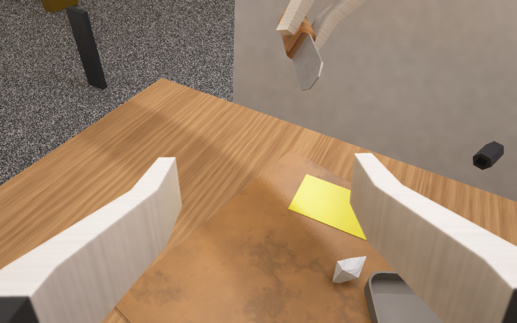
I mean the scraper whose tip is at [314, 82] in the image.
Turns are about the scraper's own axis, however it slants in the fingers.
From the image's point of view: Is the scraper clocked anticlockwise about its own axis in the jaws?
Yes
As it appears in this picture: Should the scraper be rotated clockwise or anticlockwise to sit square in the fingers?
Clockwise
